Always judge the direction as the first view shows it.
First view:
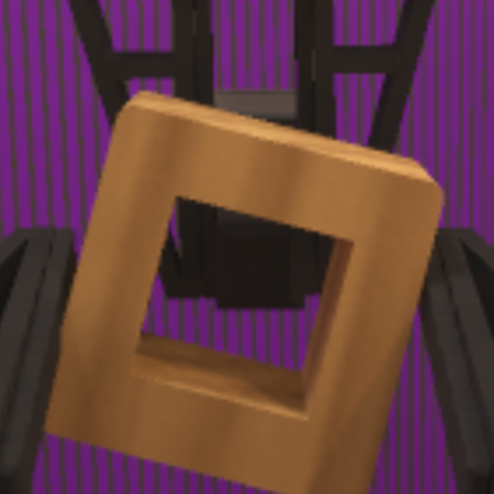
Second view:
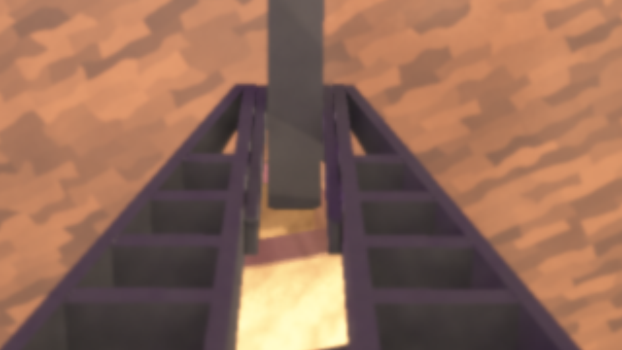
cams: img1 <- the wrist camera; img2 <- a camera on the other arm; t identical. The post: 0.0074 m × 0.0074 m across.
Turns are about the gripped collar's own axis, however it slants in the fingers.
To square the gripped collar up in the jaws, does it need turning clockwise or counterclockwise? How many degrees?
14° counterclockwise
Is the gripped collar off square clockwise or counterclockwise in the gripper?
clockwise
